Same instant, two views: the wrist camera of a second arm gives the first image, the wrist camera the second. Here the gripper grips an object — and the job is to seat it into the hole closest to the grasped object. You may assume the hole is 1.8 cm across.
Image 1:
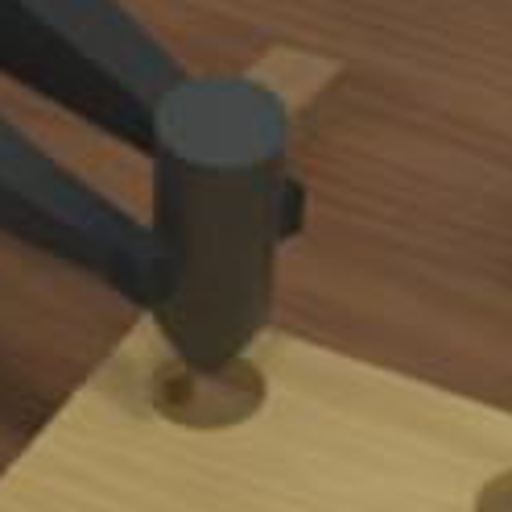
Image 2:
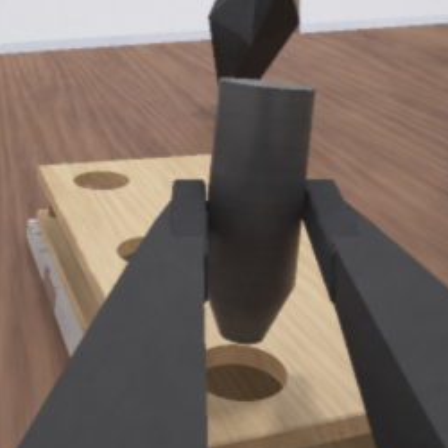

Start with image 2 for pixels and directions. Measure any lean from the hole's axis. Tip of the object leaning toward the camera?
Yes

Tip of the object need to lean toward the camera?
No

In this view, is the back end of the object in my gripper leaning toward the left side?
No
